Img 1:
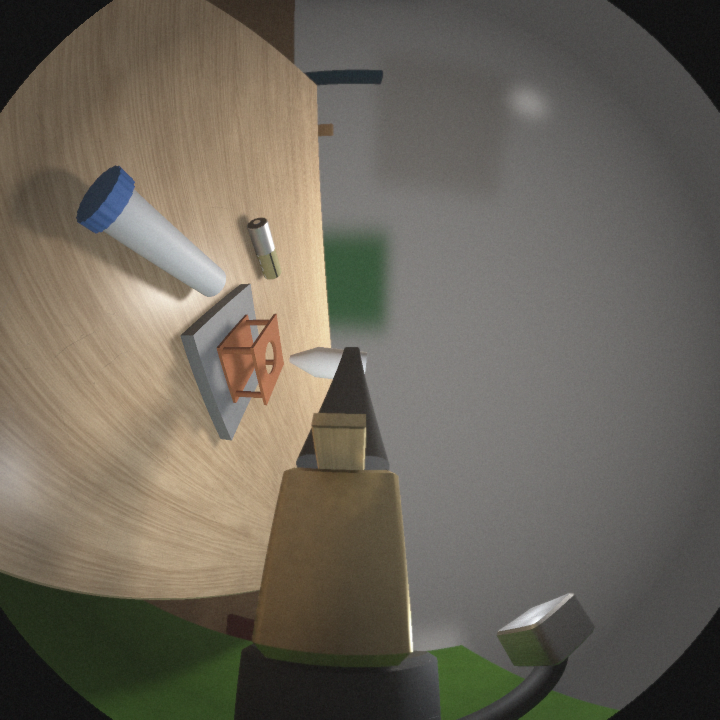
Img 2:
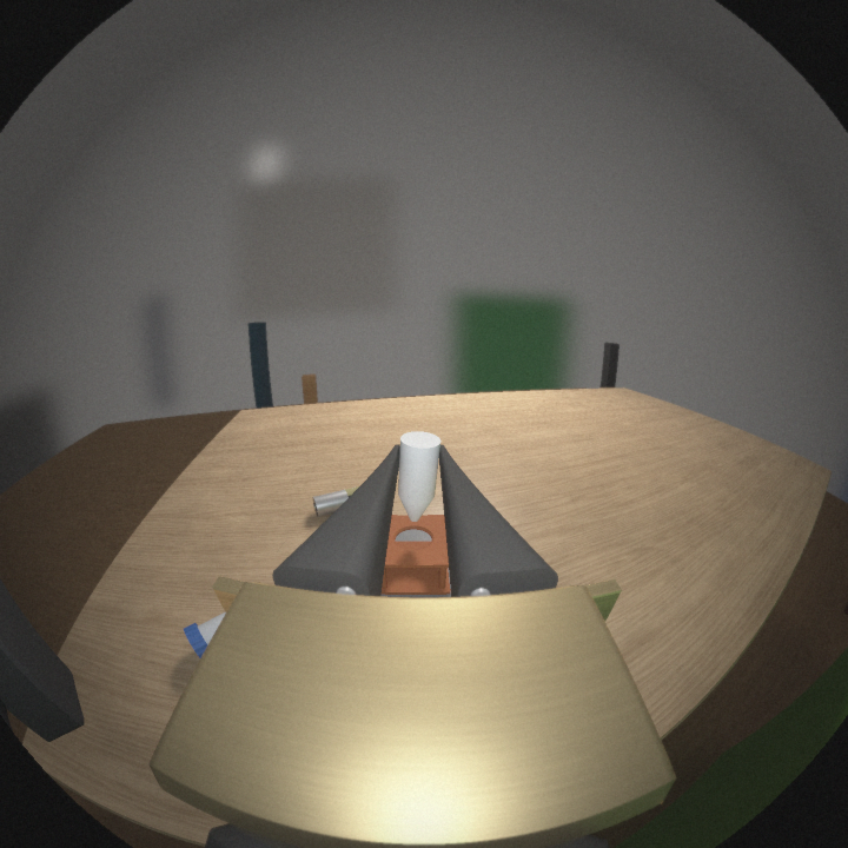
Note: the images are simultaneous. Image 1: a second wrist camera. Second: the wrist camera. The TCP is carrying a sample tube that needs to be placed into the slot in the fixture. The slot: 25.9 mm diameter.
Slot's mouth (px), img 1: (271,357)
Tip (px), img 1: (290,358)
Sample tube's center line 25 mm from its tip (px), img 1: (321,362)
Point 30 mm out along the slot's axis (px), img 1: (307,358)
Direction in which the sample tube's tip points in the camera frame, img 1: [-0.99, -0.11, 0.01]
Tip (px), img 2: (414,519)
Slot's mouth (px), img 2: (413,537)
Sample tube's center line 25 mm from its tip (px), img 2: (416,488)
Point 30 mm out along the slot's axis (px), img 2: (412,502)
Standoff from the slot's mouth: 15.9 mm
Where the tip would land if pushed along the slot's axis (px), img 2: (414,537)
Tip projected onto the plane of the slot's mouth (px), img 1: (271,358)

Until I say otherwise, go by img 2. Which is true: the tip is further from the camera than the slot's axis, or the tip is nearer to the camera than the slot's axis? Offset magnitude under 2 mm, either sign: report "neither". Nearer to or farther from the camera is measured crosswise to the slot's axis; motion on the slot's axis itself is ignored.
neither

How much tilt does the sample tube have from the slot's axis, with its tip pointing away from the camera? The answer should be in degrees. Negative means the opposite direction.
3

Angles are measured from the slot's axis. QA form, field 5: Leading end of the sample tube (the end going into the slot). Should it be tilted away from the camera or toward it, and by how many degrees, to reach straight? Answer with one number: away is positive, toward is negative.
-3°

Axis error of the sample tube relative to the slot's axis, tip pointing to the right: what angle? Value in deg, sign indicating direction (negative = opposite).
-4
